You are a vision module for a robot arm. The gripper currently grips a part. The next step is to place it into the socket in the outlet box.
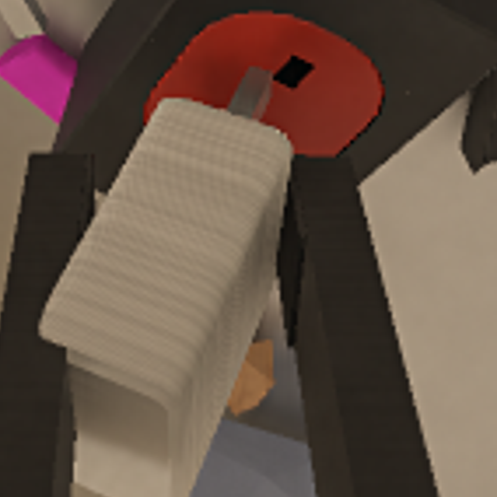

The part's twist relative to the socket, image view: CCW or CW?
CCW
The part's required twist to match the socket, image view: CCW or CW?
CW
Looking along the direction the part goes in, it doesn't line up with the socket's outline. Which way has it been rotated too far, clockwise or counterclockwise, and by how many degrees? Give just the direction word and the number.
counterclockwise 27
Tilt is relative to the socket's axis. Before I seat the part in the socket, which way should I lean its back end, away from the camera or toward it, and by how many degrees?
Toward the camera, by 4 degrees.
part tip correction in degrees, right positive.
-15
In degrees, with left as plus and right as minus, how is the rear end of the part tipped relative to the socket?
+15°
